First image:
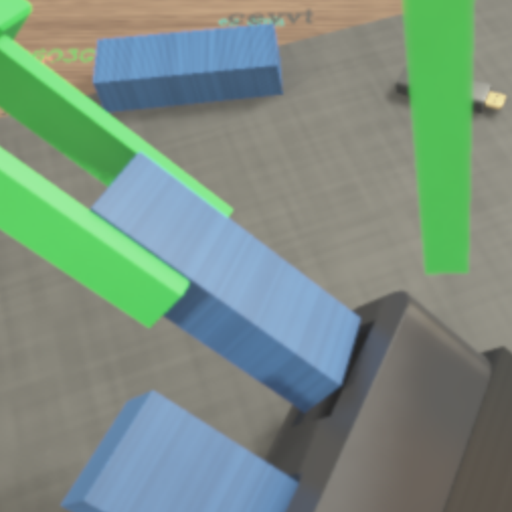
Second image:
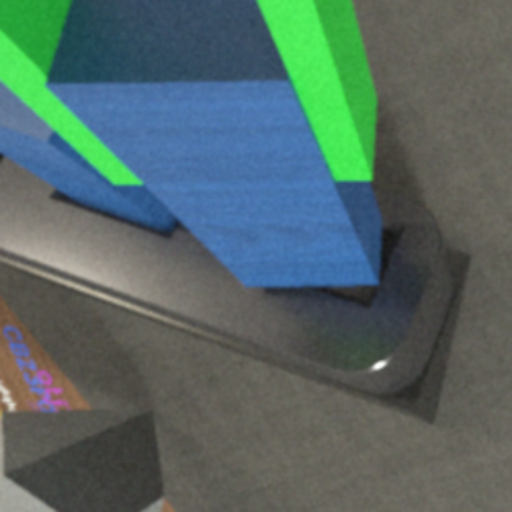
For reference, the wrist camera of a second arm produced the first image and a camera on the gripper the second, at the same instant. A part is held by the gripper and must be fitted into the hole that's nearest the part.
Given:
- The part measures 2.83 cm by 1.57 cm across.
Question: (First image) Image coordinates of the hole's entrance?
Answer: (333, 372)

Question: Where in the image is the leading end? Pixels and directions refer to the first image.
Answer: (333, 364)

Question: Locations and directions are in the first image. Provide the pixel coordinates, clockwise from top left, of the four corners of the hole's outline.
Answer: (337, 337), (370, 325), (329, 412), (296, 421)

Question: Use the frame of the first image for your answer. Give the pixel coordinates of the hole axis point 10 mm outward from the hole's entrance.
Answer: (307, 353)

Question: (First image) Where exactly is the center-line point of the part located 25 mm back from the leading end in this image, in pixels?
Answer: (262, 312)

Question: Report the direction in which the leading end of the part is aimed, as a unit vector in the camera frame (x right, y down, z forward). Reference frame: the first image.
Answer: [0.71, 0.59, 0.38]

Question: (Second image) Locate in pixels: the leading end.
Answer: (316, 252)

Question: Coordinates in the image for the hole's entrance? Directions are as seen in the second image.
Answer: (320, 244)

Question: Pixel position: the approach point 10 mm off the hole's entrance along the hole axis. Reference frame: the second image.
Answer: (308, 228)

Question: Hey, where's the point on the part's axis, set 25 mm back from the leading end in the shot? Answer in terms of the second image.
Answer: (285, 203)

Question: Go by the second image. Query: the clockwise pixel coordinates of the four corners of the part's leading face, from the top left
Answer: (256, 220), (382, 218), (378, 284), (246, 287)

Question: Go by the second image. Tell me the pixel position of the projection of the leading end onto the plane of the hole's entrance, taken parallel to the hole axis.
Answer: (319, 255)

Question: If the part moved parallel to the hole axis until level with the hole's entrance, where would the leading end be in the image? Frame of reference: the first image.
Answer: (340, 368)

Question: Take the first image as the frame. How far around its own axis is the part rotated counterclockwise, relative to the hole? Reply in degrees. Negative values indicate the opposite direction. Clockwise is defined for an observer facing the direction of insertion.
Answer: +21

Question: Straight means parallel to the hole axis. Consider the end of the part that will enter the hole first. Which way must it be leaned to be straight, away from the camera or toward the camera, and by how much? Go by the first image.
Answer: Away from the camera, 4°

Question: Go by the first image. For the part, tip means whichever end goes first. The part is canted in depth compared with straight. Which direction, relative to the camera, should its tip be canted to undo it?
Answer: Away from the camera

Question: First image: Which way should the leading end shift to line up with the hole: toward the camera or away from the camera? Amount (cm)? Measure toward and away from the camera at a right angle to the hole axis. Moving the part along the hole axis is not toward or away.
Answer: 0.20 cm away

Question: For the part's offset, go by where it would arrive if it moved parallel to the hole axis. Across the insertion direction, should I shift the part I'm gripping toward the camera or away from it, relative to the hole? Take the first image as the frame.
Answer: I should shift it away from the camera.

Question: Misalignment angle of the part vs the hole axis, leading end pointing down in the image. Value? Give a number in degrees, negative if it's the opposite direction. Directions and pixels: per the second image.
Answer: +3
